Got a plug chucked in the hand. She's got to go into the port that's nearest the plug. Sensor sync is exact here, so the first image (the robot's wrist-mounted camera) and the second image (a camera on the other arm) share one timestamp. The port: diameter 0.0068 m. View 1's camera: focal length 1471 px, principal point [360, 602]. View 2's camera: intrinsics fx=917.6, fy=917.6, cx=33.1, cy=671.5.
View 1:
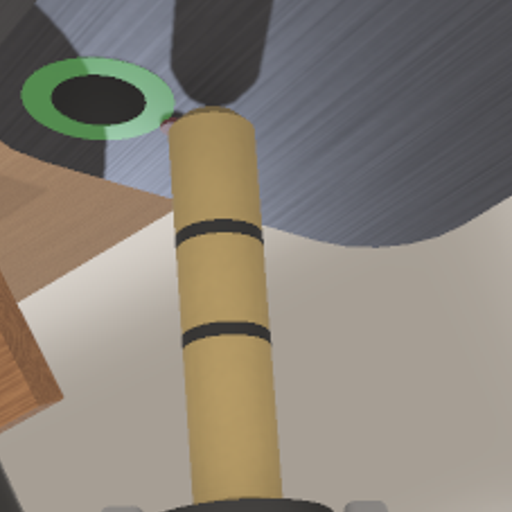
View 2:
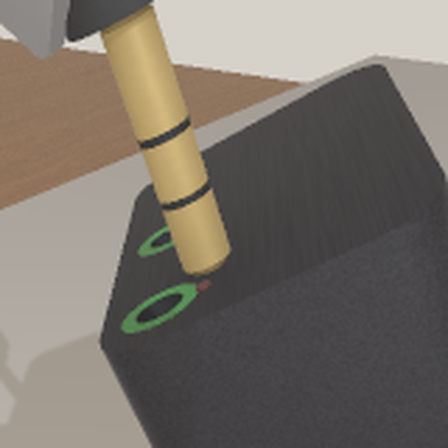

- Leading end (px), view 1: [210, 120]
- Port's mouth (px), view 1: [98, 100]
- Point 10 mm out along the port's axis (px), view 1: [99, 227]
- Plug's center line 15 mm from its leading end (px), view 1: [224, 316]
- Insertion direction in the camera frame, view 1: [-0.04, -0.98, 0.21]
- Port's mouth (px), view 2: [159, 308]
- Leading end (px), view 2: [209, 266]
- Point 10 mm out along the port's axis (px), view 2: [126, 236]
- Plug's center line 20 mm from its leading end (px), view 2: [154, 104]
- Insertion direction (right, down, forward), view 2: [0.49, 0.69, 0.54]
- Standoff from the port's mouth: 1 mm
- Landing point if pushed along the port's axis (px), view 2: [212, 273]
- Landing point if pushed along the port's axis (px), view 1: [210, 108]
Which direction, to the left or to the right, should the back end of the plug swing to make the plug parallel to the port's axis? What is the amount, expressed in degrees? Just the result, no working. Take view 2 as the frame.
4° left
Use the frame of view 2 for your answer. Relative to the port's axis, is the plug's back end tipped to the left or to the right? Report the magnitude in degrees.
4° right
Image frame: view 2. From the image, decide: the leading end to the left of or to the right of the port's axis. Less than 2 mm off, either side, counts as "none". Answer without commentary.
Right
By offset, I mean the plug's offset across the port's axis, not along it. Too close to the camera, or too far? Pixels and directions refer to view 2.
Too far.
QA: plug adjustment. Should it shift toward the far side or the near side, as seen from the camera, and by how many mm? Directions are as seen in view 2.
Near side, 2 mm
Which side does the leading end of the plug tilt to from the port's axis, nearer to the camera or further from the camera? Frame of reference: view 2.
Further
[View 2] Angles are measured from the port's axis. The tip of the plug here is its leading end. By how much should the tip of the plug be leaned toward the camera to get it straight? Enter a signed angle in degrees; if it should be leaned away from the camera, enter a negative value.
2°
